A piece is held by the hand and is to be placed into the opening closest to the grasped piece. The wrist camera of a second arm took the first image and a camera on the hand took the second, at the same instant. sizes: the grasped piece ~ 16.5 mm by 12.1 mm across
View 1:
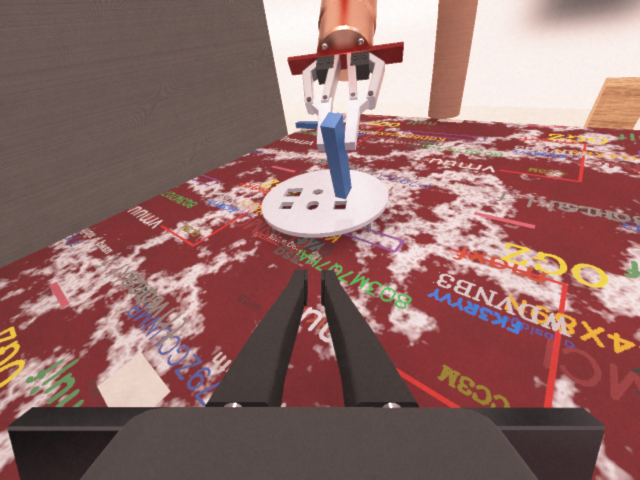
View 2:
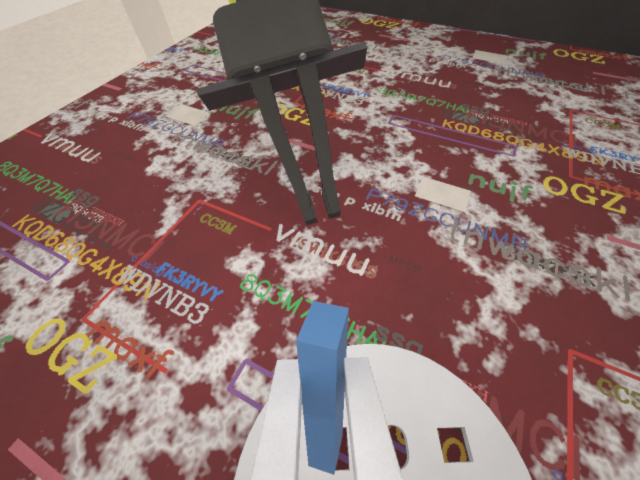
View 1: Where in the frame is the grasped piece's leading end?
(343, 192)

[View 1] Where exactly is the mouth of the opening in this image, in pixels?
(340, 205)

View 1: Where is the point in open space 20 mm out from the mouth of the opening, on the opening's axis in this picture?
(338, 188)

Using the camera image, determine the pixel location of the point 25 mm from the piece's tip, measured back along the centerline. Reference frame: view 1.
(340, 175)

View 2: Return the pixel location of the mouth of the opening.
(335, 448)

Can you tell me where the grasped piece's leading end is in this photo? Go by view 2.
(326, 450)

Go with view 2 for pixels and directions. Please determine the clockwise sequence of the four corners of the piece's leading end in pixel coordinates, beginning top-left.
(318, 427), (342, 435), (334, 475), (308, 466)

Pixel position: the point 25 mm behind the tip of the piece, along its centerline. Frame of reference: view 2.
(325, 423)

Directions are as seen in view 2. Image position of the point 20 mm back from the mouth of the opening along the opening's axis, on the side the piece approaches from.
(336, 449)

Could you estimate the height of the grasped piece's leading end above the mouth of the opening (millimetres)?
15

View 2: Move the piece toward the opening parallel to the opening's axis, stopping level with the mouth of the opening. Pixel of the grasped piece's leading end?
(325, 449)

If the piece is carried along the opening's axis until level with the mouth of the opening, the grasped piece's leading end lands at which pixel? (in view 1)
(344, 204)

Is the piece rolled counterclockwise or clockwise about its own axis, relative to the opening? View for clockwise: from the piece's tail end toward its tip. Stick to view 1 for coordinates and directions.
Clockwise

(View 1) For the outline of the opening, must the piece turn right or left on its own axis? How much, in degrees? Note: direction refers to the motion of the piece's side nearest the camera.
17° right

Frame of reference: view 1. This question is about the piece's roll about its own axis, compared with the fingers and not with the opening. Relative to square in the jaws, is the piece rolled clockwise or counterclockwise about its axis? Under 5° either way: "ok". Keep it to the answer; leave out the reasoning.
Clockwise

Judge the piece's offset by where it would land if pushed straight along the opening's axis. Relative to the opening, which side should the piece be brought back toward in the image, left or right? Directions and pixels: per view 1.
Left

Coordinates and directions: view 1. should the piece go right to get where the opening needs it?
no

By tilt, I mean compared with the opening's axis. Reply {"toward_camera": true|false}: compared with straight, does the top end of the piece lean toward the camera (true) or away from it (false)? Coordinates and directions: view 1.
{"toward_camera": true}

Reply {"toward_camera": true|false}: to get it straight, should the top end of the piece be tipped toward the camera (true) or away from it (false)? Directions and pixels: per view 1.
{"toward_camera": false}

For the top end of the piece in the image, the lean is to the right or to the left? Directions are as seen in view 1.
left

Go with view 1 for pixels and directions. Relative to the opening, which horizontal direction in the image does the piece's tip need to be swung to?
Left
